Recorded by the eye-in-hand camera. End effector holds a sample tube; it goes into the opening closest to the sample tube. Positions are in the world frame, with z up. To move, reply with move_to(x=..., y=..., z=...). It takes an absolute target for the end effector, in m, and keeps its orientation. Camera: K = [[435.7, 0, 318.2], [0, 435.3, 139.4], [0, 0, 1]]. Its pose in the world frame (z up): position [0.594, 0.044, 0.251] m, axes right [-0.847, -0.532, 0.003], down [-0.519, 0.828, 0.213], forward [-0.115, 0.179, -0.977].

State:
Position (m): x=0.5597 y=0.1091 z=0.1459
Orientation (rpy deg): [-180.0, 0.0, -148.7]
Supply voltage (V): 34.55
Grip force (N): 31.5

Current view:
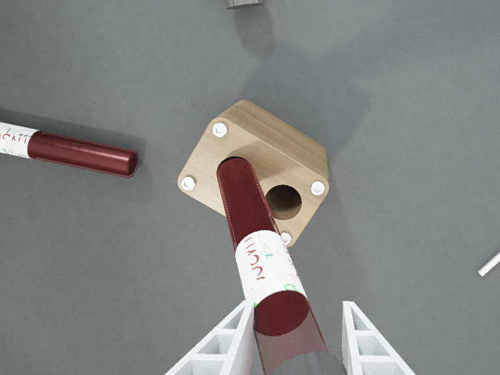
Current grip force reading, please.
31.5 N
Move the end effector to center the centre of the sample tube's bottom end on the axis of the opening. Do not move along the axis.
move_to(x=0.5595, y=0.1104, z=0.1459)
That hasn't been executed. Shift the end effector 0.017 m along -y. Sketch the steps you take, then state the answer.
Now at x=0.5597 y=0.1091 z=0.1459
Move by x=0.0000 y=-0.0170 z=0.0000
x: 0.5597 + 0.0000 = 0.5597
y: 0.1091 - 0.0170 = 0.0921
z: 0.1459 + 0.0000 = 0.1459
Answer: move_to(x=0.5597, y=0.0921, z=0.1459)
